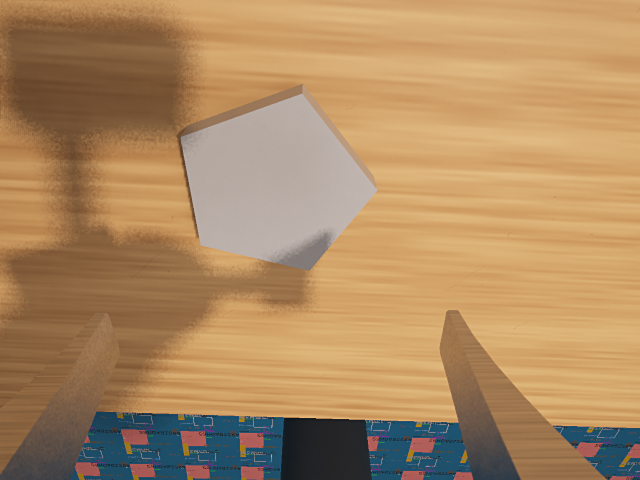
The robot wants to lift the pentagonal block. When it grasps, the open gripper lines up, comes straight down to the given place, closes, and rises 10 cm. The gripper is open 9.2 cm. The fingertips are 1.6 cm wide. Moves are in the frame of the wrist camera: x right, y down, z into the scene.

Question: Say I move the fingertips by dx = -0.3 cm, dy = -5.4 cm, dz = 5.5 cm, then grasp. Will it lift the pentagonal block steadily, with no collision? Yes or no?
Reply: No
